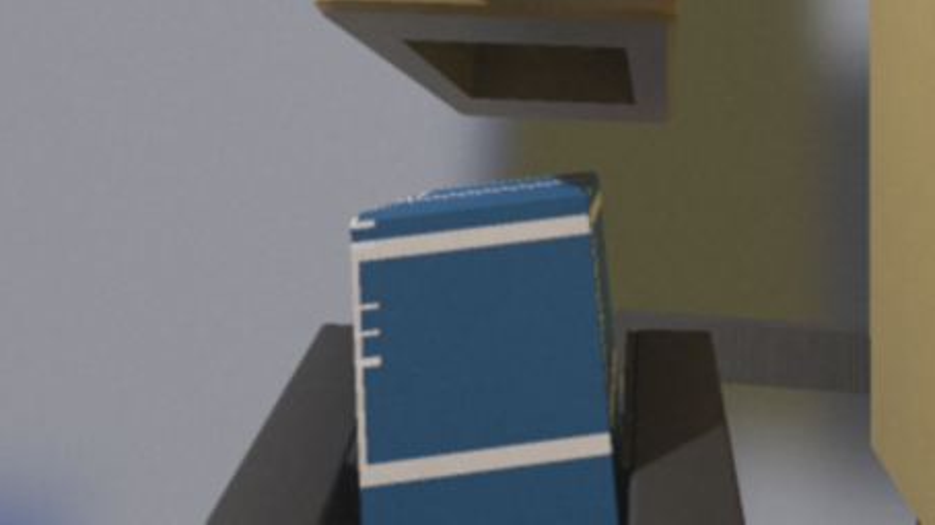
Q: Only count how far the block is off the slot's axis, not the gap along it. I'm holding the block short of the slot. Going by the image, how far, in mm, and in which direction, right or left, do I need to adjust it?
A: 3 mm, right
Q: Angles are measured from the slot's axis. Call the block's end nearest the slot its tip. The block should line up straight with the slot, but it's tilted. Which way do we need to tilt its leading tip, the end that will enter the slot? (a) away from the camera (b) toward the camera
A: a
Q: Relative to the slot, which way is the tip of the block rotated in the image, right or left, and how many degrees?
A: Left, 10 degrees
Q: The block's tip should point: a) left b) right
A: b
